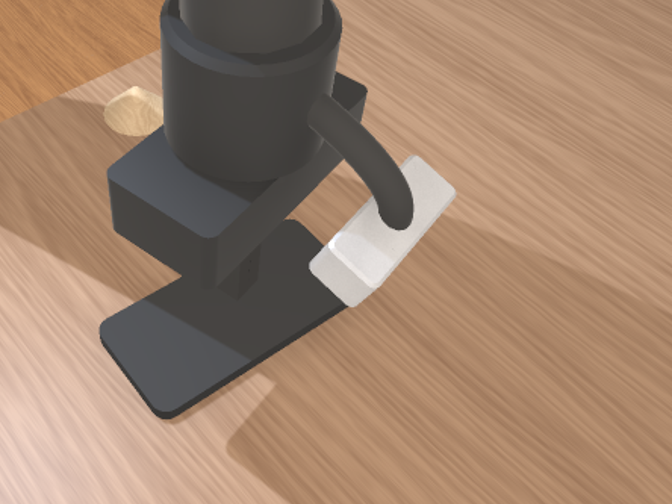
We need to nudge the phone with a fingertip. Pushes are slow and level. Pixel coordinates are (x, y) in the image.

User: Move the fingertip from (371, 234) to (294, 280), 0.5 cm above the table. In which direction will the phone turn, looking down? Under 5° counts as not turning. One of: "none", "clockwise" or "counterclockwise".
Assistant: none
